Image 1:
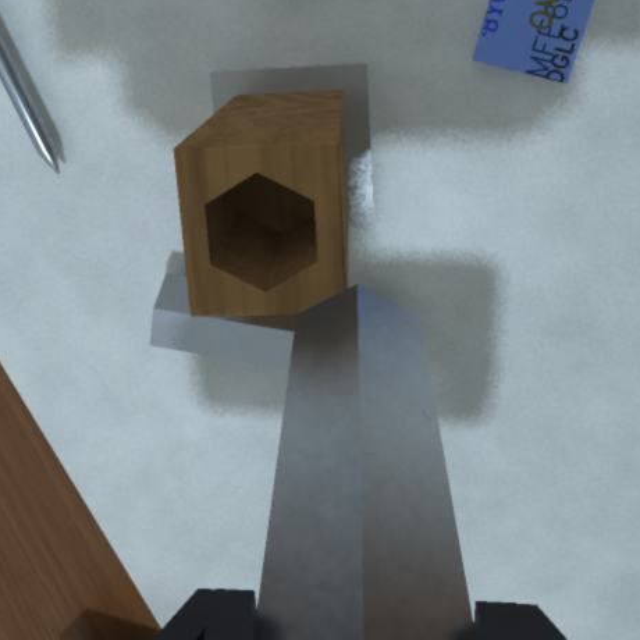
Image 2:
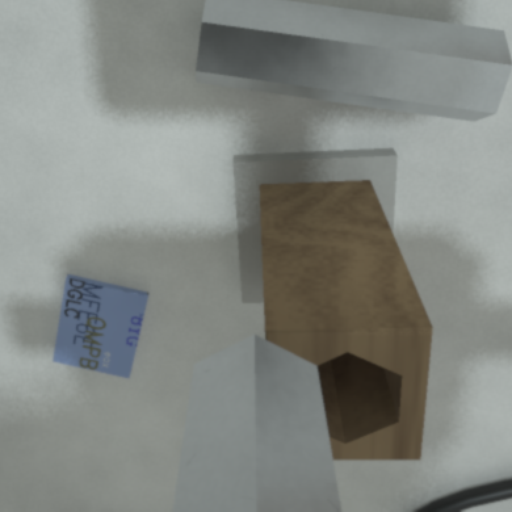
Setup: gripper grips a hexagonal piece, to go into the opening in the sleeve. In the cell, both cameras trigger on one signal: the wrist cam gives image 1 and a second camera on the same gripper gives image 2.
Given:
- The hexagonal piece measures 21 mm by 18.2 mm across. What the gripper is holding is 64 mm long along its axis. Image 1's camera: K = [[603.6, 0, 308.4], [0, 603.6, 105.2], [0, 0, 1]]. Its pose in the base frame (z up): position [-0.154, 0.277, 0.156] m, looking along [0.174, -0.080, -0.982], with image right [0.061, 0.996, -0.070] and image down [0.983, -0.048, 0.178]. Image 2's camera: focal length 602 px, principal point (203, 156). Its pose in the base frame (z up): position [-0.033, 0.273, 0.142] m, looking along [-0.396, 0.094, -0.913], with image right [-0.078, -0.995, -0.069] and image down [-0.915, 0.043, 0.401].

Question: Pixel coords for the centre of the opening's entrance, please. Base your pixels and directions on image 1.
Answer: (261, 233)
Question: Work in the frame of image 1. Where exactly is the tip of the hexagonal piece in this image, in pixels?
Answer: (358, 344)
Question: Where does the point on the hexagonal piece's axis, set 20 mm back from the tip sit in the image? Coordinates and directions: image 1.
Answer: (360, 458)
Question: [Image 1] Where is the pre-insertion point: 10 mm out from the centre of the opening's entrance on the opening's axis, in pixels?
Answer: (251, 258)
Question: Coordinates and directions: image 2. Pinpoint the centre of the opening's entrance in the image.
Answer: (346, 399)
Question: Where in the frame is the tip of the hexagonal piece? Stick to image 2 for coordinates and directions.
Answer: (255, 395)
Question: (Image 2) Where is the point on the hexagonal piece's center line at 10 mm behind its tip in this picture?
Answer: (255, 444)
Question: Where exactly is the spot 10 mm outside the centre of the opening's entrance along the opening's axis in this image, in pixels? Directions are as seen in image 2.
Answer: (355, 447)
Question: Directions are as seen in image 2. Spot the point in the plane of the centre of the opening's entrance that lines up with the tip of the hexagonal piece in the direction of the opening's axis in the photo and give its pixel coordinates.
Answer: (254, 340)
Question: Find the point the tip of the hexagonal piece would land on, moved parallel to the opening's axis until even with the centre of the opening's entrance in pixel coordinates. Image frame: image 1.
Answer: (357, 304)
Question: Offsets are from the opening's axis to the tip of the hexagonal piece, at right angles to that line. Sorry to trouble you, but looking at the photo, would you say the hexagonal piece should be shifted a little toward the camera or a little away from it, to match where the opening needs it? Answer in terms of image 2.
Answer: away
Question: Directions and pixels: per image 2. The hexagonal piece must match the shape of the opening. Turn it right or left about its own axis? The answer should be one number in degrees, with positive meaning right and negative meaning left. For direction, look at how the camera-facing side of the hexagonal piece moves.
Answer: -2
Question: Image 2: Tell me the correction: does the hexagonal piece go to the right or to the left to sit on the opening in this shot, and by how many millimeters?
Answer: To the right, 14.5 millimeters
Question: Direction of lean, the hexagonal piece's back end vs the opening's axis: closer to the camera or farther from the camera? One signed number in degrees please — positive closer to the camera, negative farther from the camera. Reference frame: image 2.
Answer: 7
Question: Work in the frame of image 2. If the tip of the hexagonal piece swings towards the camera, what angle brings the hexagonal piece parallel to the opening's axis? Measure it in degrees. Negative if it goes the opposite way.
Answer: 7
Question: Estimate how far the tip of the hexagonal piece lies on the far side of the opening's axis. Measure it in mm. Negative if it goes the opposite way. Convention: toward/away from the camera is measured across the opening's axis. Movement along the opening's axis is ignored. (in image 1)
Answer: 9.8
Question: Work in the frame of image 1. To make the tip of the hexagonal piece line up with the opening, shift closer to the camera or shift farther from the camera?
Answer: closer
